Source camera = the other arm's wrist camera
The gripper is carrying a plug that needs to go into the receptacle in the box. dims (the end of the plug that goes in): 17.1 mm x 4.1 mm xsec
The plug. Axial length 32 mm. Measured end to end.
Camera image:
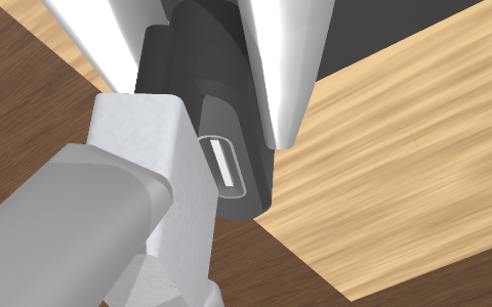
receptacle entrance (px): (221, 168)
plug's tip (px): (176, 67)
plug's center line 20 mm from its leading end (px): (154, 202)
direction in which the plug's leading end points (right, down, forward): [0.04, -0.93, 0.37]
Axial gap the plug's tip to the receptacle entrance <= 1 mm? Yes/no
yes
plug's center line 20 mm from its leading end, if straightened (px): (159, 201)
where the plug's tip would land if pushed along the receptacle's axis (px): (176, 65)
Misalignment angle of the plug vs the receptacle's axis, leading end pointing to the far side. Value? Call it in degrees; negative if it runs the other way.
-1
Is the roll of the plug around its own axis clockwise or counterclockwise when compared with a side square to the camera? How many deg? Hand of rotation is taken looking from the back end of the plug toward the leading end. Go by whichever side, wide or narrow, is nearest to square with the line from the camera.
19 deg counterclockwise
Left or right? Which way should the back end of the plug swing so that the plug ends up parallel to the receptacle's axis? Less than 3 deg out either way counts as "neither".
neither
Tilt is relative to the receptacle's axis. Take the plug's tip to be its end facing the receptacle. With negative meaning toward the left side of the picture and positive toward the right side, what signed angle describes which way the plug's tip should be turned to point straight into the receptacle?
-2°
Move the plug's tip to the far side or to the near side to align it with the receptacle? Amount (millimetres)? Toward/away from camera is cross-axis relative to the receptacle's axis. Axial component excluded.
24.0 mm to the far side
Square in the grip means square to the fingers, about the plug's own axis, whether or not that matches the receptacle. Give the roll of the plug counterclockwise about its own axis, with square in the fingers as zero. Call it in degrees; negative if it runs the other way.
0
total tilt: 2 deg
